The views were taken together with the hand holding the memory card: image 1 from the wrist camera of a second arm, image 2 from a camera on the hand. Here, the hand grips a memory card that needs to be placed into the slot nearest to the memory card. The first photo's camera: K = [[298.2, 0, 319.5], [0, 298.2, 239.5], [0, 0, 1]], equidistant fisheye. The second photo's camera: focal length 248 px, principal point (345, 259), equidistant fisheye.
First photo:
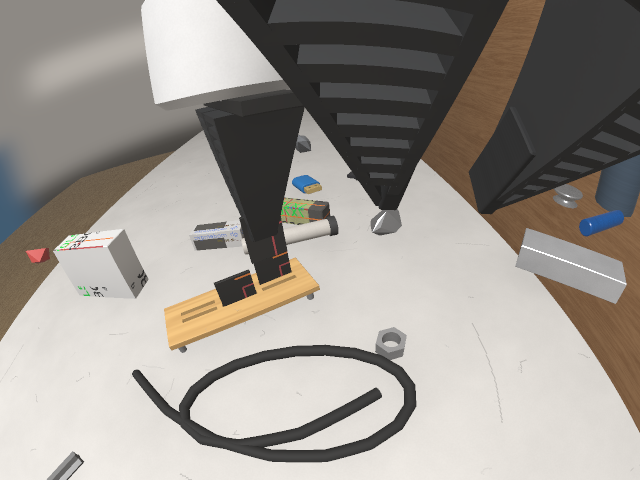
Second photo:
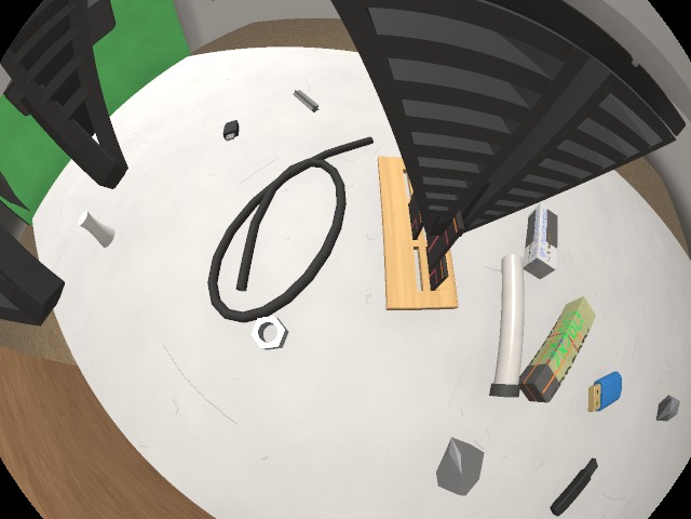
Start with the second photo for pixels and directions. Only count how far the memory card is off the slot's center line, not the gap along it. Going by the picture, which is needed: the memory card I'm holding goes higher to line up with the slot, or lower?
lower
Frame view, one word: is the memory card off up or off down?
up
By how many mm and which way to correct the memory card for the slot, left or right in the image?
1.0 mm right
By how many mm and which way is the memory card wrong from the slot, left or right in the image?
1.0 mm left
